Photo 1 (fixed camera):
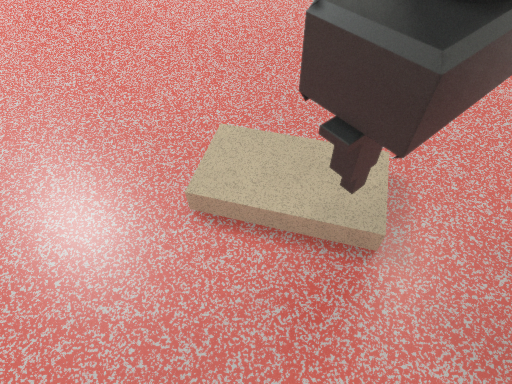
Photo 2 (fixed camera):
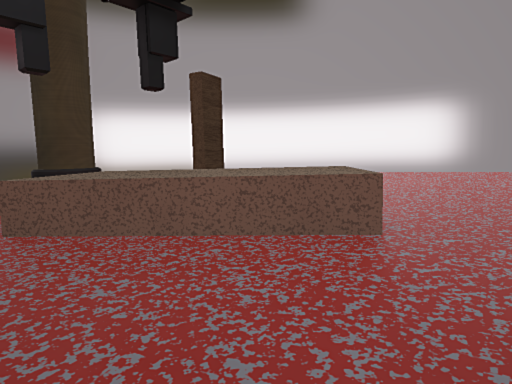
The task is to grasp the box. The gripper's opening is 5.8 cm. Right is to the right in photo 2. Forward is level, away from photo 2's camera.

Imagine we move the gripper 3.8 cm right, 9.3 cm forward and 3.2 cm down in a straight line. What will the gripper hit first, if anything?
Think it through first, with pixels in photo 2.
Path of the gripper's tip: [101, 83] to [195, 142]
Height above the table: 7.7 cm to 4.4 cm
Nothing is in the way.
Answer: Nothing
